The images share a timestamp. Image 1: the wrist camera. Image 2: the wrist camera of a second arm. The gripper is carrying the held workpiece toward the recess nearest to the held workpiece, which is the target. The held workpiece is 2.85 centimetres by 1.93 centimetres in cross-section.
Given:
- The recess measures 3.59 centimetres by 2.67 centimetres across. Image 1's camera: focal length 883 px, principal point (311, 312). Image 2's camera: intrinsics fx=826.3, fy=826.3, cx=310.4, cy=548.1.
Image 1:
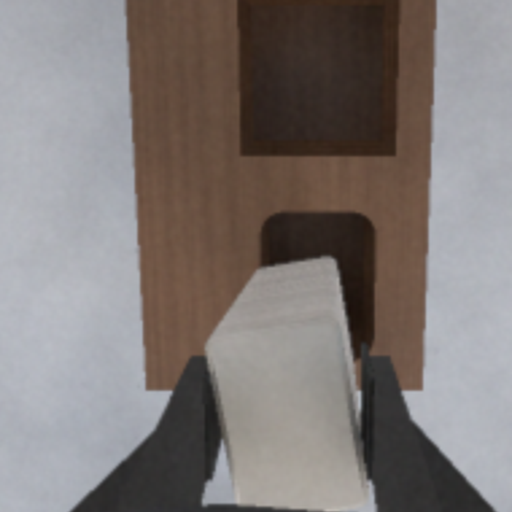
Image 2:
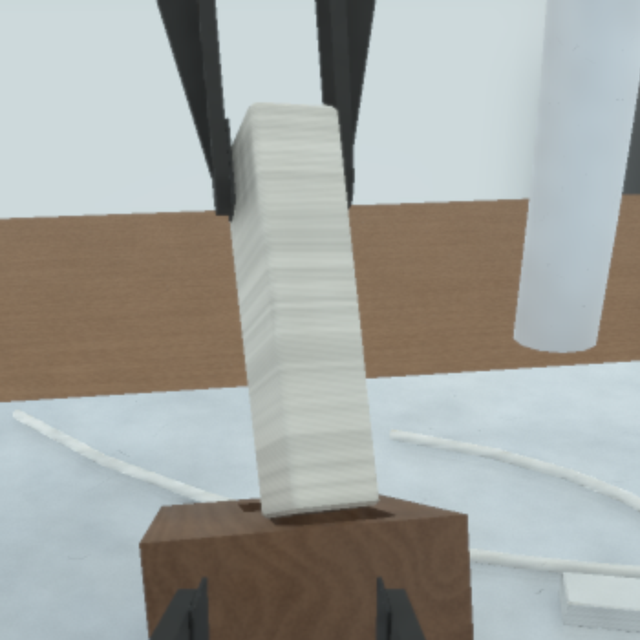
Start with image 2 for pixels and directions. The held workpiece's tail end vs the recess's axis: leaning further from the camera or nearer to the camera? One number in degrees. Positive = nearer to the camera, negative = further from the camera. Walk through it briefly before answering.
If it were straight, the held workpiece would be seen about 85° from end-on
It's seen about 91° from end-on
Its tail end leans 91 - 85 = 6° further from the camera, so its tip points nearer to the camera
=> -6

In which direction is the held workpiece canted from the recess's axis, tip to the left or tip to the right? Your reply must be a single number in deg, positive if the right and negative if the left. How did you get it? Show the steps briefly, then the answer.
Tip at (318, 512)
50 mm back along its center line: (293, 287)
If it were straight, that would be at (301, 281)
The difference has a component of 8.2 px to the left
At about 4.58 px/mm, that's 8.2 / 4.58 = 1.8 mm
Its tail end leans asin(1.8 / 50) = 2° that way, so its tip points to the right
=> 2

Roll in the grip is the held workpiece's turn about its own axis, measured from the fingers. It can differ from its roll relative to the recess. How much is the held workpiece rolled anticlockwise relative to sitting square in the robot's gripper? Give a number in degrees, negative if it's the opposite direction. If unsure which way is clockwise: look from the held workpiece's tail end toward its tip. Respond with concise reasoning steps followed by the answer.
Across its tip, its midline runs from (280, 516) to (354, 508)
Square in the fingers, that would run from (279, 516) to (356, 508)
So it's rolled about 10° anticlockwise
=> 10

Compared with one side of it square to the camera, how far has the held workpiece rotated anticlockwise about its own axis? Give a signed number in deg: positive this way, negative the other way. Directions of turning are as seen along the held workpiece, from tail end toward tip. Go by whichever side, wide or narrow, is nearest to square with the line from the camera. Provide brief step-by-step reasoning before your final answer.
Across its tip, its midline runs from (280, 516) to (354, 508)
Square to the camera, that would run from (279, 516) to (357, 508)
So it's rolled about 18° anticlockwise
=> 18

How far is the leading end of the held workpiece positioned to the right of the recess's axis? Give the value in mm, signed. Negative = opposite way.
-1.9

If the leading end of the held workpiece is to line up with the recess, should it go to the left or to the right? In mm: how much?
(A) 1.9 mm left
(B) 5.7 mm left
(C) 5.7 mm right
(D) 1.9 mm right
D

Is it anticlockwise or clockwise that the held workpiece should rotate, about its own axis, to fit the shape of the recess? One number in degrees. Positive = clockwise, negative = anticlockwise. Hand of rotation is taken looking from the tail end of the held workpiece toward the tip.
10

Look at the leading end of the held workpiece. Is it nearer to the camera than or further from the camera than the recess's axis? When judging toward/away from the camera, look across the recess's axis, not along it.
nearer

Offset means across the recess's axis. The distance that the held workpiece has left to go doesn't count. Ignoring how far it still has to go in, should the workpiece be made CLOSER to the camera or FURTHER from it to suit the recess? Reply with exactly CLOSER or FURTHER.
FURTHER
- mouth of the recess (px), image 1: (318, 288)
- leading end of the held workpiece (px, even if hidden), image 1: (304, 321)
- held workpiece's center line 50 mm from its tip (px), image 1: (296, 370)
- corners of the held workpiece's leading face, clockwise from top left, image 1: (257, 272), (331, 259), (350, 370), (278, 382)
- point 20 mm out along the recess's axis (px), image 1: (318, 310)
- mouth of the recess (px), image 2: (327, 515)
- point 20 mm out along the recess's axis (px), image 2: (320, 429)
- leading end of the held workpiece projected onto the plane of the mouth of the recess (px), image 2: (318, 519)
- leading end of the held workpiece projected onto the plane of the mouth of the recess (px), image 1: (304, 320)
